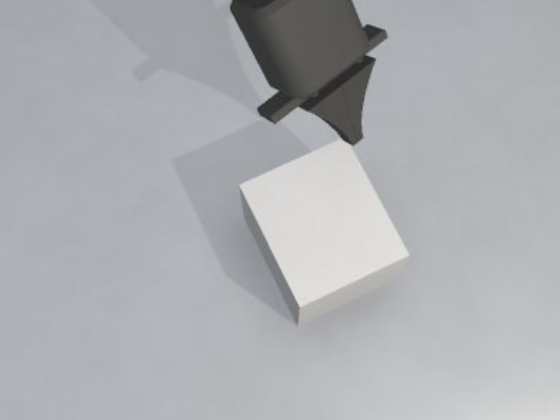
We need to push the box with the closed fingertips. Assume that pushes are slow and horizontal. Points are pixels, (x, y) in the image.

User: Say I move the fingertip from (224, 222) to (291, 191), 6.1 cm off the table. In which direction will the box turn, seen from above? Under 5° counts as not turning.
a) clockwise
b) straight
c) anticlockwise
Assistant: a
